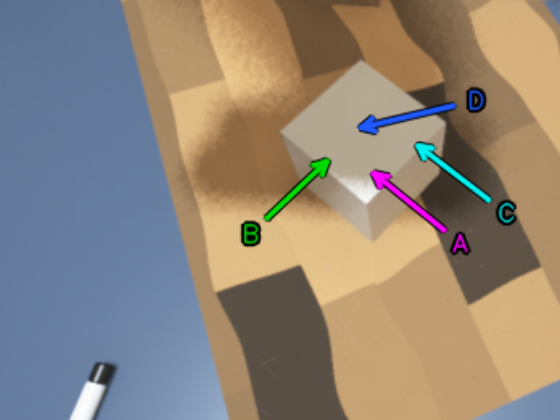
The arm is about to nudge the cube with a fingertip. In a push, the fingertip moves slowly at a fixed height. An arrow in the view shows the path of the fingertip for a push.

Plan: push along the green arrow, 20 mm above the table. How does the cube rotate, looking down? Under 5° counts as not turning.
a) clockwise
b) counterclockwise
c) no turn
a
